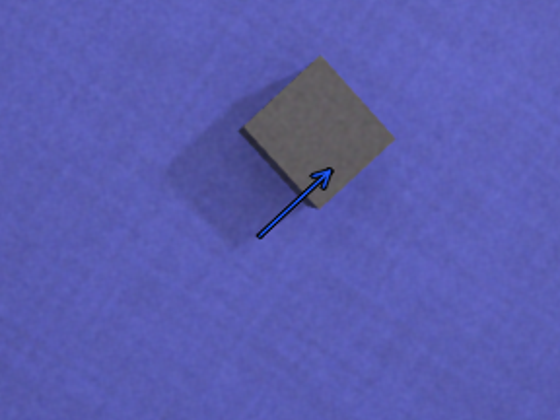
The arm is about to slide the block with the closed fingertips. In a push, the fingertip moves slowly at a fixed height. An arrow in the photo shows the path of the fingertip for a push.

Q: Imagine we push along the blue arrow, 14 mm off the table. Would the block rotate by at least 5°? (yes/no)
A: yes
